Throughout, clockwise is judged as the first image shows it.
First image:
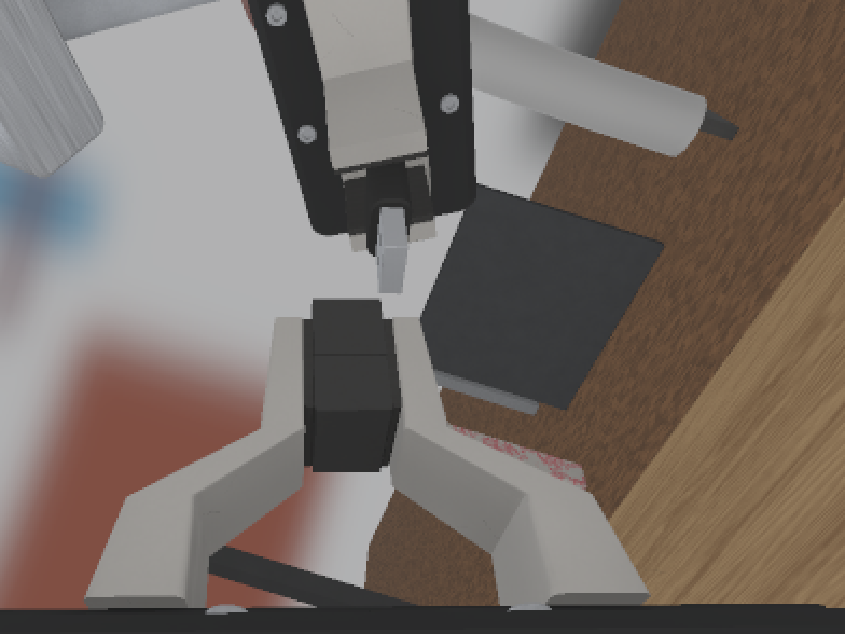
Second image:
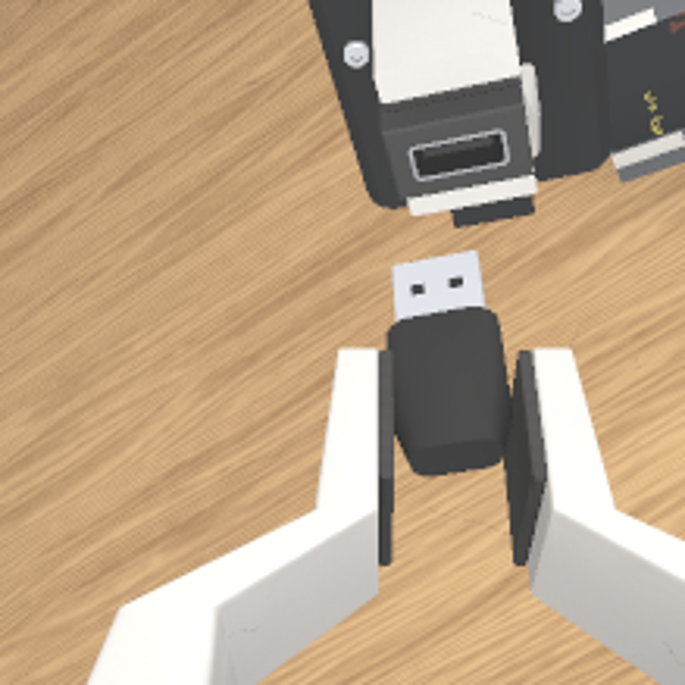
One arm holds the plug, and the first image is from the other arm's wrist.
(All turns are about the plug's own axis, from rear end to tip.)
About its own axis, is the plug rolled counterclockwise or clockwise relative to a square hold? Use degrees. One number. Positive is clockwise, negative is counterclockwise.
13
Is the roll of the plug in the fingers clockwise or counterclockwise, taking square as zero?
Clockwise
